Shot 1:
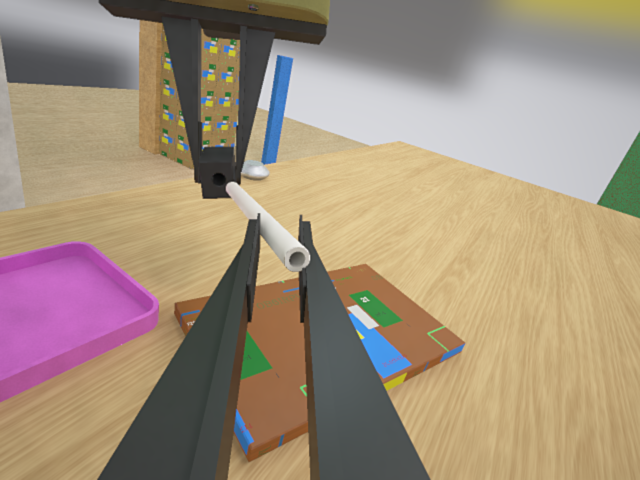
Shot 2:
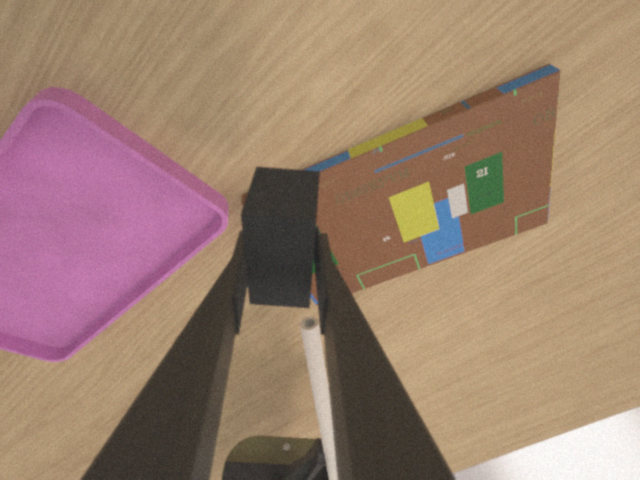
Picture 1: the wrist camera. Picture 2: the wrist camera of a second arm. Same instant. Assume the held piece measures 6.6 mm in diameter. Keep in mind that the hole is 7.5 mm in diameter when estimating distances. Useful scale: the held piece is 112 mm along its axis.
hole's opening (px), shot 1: [218, 179]
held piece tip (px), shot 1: [232, 188]
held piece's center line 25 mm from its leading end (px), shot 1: [240, 196]
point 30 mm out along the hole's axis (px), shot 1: [214, 198]
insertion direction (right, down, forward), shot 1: [-0.18, -0.44, 0.88]
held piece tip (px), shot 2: [309, 323]
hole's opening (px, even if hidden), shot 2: [286, 282]
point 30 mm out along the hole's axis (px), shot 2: [286, 335]
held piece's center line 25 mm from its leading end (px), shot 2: [317, 369]
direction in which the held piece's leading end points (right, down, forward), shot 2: [-0.11, -0.85, -0.52]
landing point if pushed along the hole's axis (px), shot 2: [311, 287]
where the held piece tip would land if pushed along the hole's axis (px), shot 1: [233, 177]
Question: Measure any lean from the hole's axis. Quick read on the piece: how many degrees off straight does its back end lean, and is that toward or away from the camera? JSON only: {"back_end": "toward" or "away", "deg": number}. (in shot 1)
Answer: {"back_end": "toward", "deg": 12}
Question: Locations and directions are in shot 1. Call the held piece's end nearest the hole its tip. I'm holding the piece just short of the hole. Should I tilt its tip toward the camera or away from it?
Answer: Toward the camera.
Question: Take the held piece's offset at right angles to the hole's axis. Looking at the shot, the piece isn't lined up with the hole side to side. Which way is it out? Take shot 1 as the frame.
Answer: Right
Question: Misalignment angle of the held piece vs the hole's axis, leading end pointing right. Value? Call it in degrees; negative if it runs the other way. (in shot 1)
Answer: -8
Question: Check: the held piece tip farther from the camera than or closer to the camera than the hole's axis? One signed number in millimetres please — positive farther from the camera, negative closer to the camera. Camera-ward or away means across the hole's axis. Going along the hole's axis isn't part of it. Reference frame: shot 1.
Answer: -3
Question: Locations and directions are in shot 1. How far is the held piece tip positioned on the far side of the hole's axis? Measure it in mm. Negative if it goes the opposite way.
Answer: -3
